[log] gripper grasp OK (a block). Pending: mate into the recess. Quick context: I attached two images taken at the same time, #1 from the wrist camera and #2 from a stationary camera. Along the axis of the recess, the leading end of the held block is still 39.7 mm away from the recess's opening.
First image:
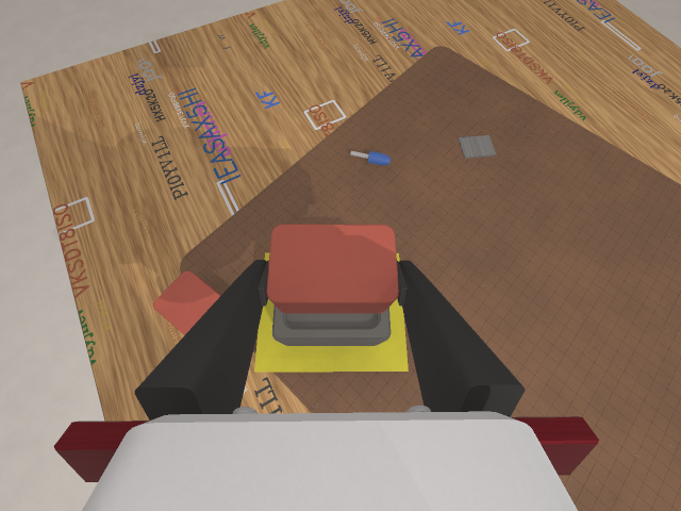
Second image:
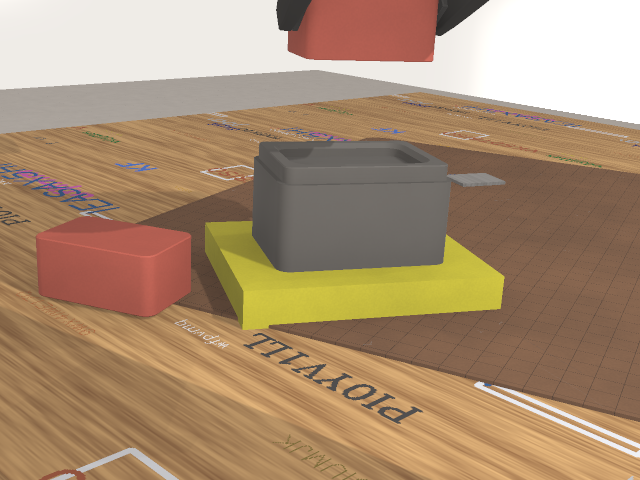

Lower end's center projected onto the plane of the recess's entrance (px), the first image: (333, 296)
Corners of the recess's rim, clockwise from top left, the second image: (275, 144), (396, 143), (429, 161), (298, 163)
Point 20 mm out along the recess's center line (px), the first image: (331, 287)

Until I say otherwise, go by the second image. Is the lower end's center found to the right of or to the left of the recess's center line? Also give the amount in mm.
0.9 mm right

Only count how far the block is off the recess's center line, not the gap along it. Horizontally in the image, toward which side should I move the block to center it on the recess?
The left.
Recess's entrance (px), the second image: (350, 152)
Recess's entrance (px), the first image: (331, 295)

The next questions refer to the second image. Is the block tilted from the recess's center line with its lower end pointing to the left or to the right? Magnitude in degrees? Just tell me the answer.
0.1° right

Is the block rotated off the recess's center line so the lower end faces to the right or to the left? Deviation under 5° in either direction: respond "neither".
neither
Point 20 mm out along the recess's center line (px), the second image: (353, 104)
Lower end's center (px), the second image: (359, 56)
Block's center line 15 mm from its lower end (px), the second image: (361, 17)
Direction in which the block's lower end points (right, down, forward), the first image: [-0.02, 0.36, 0.93]
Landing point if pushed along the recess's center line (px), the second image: (353, 153)
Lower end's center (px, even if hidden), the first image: (333, 278)

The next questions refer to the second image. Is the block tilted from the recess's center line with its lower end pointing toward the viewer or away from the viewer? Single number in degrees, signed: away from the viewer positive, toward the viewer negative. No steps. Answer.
-0.1

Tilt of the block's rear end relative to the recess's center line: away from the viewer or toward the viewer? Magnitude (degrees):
0.1° away
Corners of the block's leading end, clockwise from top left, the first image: (281, 246), (384, 246), (388, 312), (277, 312)
